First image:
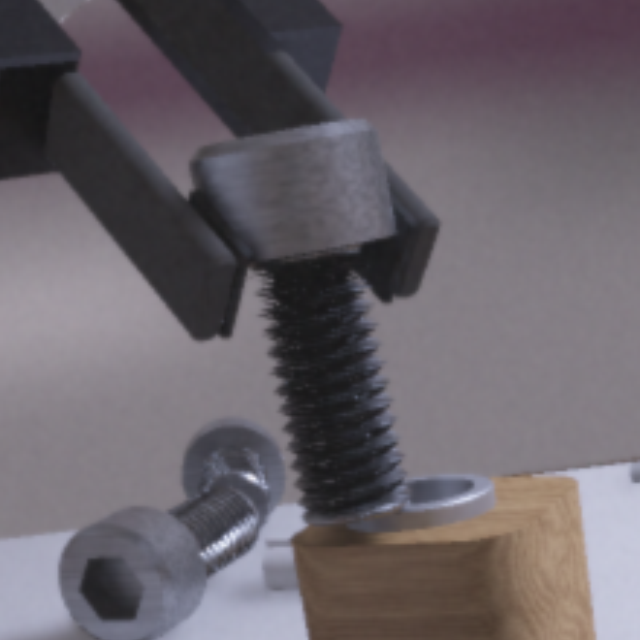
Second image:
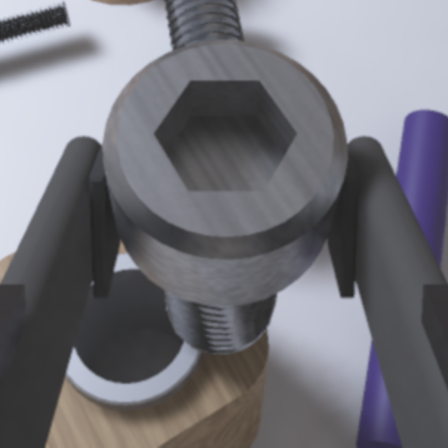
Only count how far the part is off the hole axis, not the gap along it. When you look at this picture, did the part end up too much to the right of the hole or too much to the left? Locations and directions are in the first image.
left

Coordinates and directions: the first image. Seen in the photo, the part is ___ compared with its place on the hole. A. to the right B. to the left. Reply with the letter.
B

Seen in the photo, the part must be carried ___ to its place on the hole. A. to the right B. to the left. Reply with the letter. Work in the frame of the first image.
A

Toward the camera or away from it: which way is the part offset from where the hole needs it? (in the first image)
Toward

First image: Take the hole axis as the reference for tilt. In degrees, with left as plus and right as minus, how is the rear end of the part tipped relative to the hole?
+2°

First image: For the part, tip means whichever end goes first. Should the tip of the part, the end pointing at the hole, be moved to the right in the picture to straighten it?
No

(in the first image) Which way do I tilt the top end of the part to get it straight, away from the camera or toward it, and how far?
Toward the camera, 2 degrees
